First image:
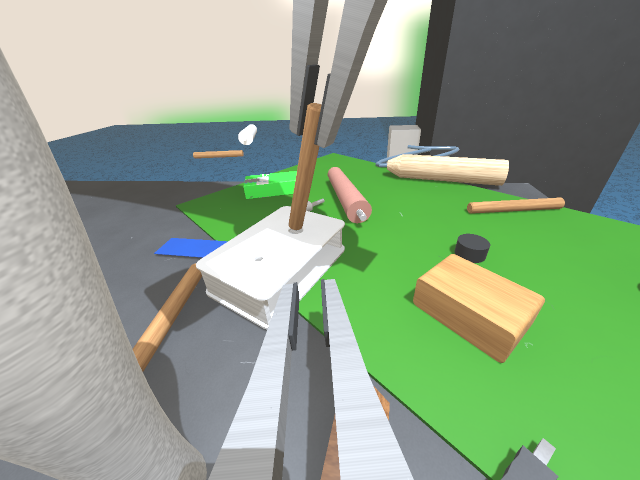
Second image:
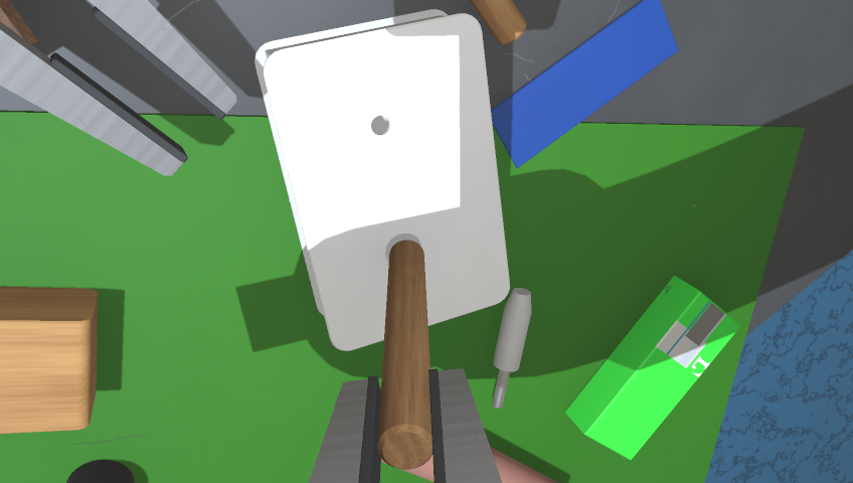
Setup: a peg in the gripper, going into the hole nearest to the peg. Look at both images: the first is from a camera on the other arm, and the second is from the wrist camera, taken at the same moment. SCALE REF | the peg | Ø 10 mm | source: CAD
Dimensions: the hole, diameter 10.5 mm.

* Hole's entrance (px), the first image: x=296, y=229
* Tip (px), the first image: x=295, y=226
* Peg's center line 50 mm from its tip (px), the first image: x=307, y=162
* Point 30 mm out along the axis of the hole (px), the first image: x=291, y=190
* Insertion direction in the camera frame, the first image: [0.05, 0.85, 0.52]
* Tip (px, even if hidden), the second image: x=406, y=254
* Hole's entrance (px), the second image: x=403, y=251
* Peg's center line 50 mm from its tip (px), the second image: x=406, y=350
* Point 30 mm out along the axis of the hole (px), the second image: x=439, y=295
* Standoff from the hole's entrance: 2.9 mm
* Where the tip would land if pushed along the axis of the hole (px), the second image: x=403, y=250
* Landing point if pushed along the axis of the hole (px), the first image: x=295, y=229
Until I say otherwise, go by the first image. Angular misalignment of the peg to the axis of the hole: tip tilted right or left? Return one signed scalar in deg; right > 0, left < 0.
-12
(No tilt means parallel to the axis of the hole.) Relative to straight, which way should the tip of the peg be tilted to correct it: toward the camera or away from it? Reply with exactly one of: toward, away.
toward
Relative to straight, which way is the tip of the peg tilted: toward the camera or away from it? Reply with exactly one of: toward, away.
away
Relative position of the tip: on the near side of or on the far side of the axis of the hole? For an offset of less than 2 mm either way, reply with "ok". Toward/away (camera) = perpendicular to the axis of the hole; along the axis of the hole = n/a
ok
